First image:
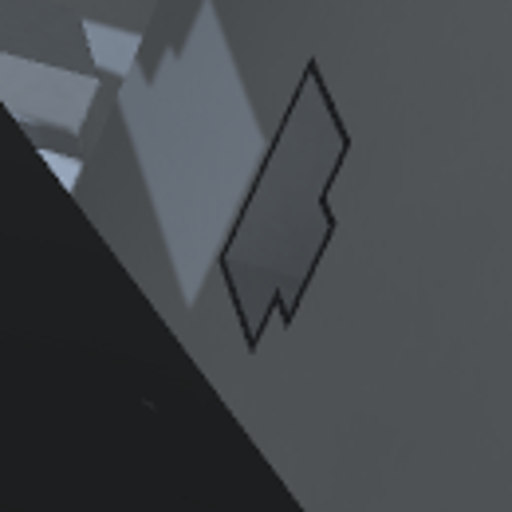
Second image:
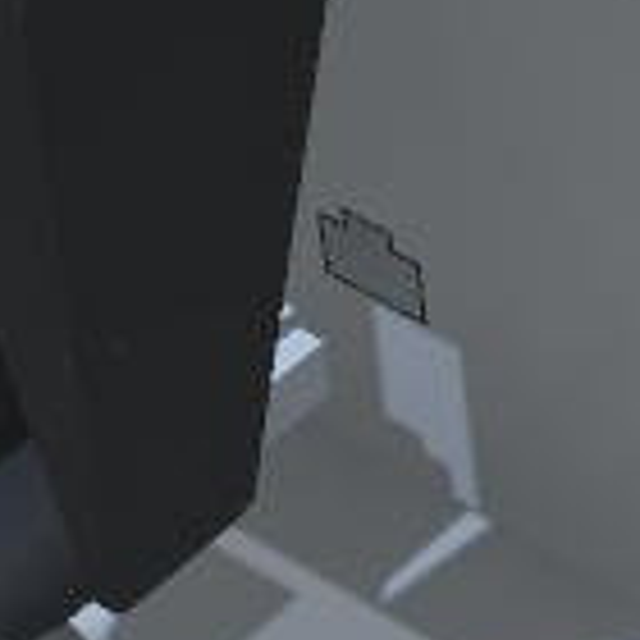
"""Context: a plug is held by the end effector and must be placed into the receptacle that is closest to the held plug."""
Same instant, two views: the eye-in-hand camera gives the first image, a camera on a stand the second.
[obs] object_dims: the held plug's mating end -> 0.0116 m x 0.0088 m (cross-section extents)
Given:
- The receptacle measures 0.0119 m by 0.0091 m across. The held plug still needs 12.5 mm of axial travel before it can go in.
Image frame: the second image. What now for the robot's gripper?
It's lined up and straight, so guide it straight in.

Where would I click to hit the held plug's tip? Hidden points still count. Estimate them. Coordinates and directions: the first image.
(51, 140)

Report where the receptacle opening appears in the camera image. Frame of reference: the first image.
(282, 204)

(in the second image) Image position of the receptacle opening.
(372, 268)

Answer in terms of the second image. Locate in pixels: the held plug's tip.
(282, 340)

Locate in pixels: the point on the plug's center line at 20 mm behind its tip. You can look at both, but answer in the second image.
(133, 461)

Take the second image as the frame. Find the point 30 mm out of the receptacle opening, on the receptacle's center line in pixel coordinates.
(152, 445)

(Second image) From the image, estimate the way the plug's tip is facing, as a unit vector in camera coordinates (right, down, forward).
[0.60, -0.58, 0.55]

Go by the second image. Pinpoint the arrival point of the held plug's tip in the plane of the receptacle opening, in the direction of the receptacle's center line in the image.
(372, 268)

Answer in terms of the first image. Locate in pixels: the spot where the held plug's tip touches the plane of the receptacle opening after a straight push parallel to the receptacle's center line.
(282, 203)

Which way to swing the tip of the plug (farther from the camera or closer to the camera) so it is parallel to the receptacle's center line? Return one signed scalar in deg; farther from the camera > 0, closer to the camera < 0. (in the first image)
-0.1
